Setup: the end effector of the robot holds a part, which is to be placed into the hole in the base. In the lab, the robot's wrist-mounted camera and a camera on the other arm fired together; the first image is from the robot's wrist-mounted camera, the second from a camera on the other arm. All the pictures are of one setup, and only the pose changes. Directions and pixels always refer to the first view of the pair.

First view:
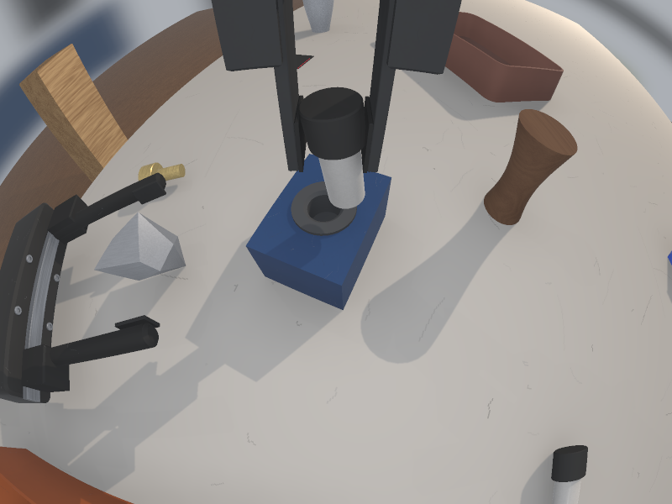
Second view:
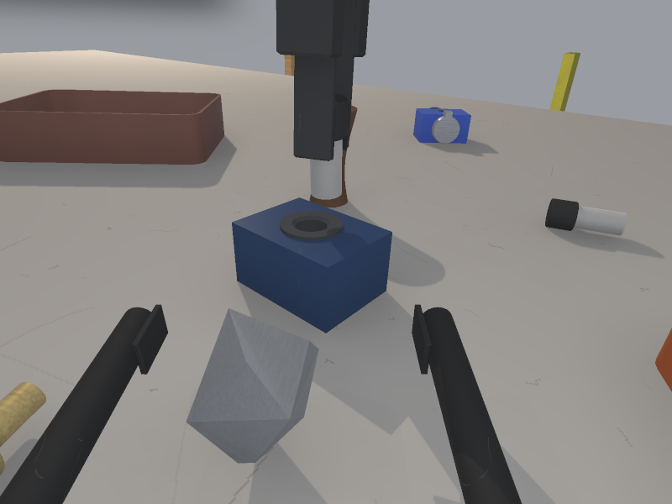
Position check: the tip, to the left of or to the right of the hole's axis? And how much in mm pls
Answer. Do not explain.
9.9 mm right
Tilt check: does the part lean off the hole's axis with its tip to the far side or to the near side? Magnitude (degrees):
0 degrees
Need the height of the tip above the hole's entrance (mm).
12.0

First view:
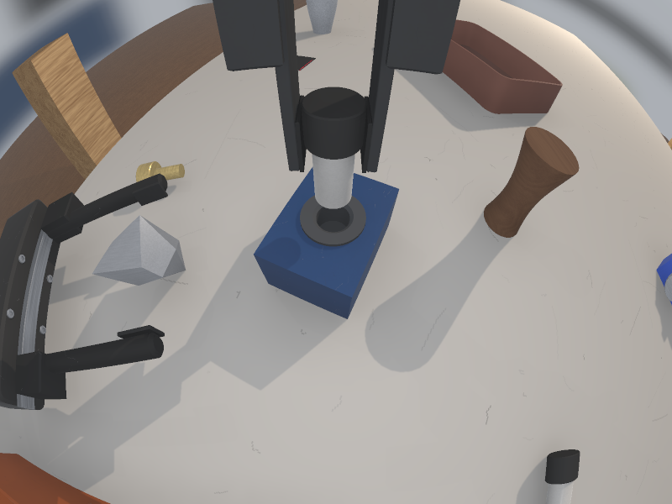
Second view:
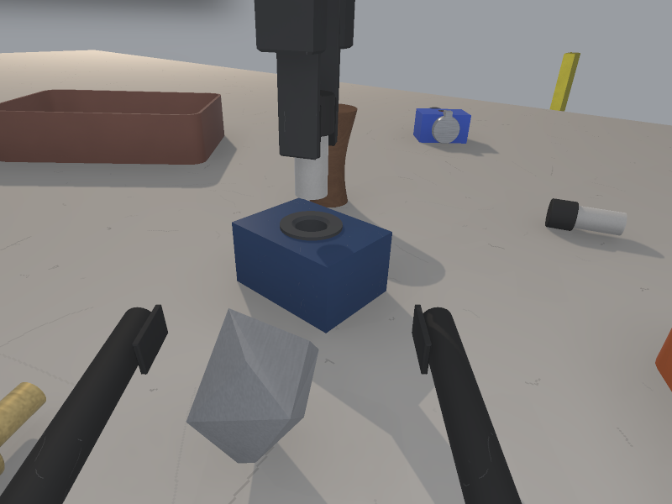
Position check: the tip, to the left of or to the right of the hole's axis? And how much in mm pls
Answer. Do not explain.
0.0 mm
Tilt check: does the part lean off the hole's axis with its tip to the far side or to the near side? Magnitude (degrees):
0 degrees
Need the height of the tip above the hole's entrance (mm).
14.4

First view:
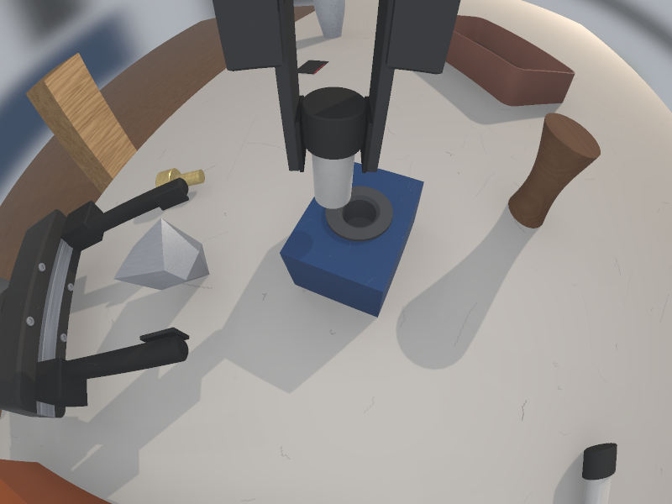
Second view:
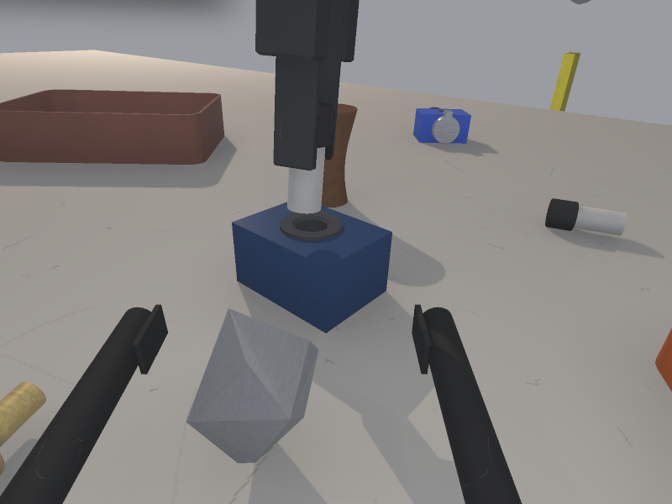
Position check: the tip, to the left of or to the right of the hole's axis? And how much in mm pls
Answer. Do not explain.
10.4 mm left
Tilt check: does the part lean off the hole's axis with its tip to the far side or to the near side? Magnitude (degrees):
2 degrees to the far side
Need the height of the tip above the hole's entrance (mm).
11.8

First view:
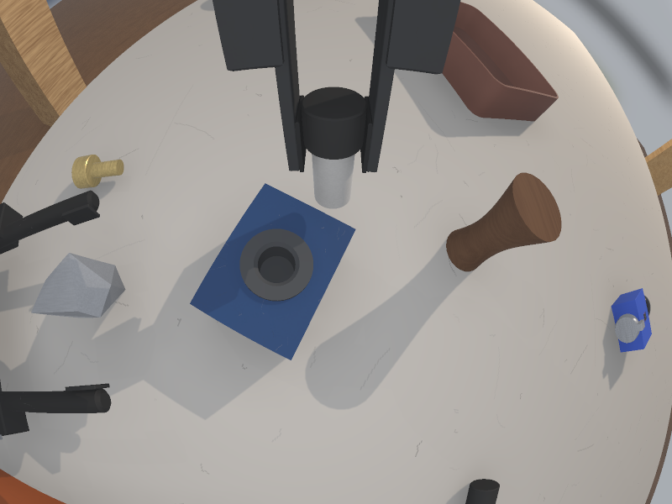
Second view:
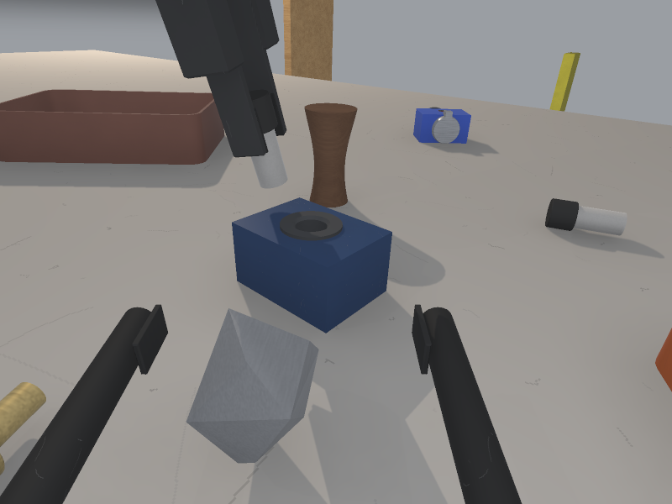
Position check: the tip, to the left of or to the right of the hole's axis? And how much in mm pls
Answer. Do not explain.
15.5 mm right
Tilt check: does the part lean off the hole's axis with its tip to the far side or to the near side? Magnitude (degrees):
9 degrees to the near side
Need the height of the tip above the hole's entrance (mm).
10.2

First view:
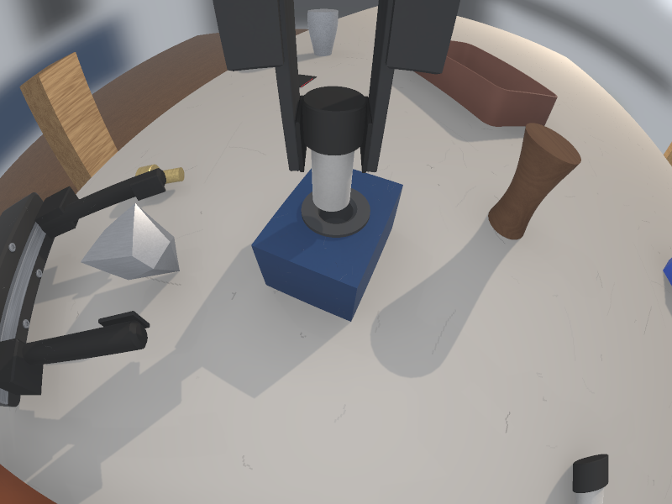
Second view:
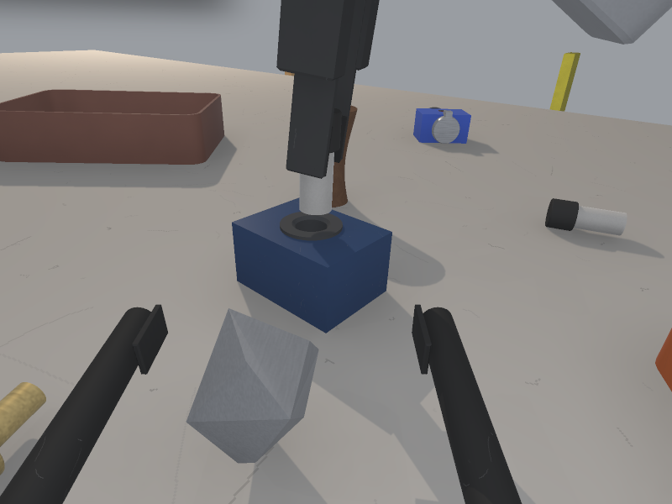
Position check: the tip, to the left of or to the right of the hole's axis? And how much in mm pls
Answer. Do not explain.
1.9 mm left
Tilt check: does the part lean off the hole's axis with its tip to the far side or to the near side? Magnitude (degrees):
1 degree to the far side
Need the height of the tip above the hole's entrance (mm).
8.4
